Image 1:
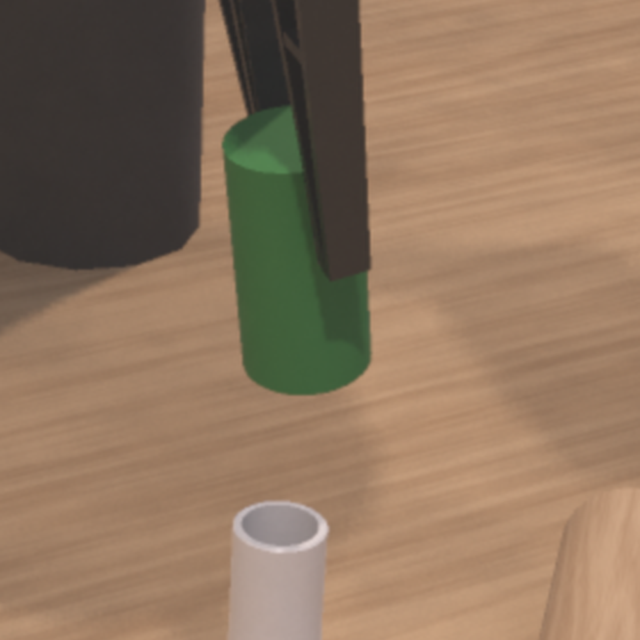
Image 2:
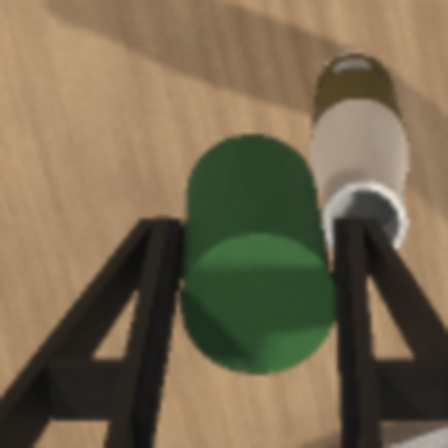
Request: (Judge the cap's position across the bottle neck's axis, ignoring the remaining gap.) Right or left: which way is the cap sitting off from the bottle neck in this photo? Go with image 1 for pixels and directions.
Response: right
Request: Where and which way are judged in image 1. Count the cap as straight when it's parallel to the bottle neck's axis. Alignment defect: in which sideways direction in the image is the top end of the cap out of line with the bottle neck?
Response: Left
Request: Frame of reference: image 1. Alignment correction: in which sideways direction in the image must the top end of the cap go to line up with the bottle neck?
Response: Right
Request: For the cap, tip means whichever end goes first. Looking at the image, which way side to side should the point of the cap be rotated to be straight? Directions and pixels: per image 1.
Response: Left
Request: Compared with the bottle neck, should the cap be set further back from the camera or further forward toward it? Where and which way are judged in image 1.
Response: Further forward
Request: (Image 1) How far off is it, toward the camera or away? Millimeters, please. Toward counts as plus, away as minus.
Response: -15.7 mm
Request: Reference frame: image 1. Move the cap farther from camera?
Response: No
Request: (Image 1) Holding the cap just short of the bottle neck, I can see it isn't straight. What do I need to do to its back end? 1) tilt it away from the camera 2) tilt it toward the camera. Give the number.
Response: 1
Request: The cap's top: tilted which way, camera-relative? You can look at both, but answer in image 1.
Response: Toward the camera.
